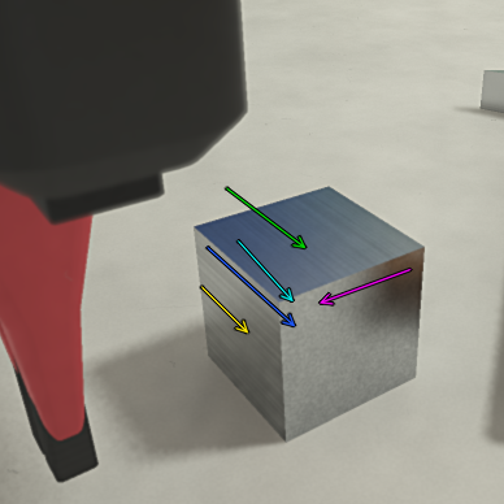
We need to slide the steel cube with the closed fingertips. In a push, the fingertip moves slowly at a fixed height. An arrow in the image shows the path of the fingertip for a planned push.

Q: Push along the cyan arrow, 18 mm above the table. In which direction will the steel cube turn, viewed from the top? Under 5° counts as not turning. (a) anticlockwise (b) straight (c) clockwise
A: b
